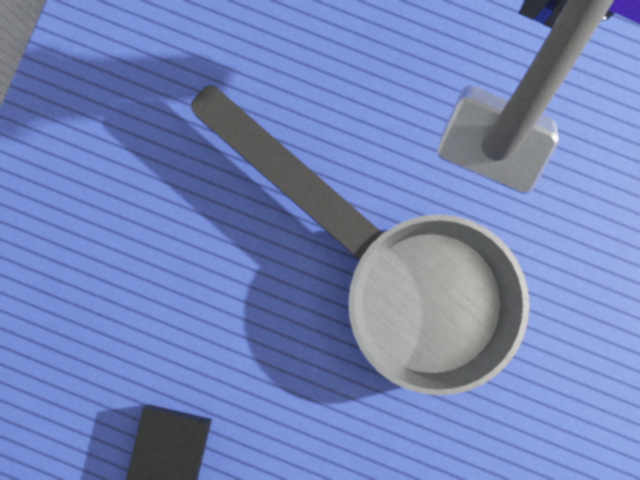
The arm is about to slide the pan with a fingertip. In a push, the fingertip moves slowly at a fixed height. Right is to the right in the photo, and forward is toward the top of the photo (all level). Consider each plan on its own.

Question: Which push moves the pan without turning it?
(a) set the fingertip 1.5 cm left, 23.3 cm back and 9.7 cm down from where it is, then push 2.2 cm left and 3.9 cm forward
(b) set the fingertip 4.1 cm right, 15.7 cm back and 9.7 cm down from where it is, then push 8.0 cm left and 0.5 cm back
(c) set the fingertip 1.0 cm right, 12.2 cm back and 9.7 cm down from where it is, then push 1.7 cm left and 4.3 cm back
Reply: (a)

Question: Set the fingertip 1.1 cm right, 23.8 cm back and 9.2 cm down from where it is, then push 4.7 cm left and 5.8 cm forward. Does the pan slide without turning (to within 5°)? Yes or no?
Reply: Yes

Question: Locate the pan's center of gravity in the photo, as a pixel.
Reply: [415, 287]

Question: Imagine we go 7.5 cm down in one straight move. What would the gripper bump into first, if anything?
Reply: Nothing

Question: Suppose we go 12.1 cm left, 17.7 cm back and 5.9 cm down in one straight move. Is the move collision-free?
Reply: Yes
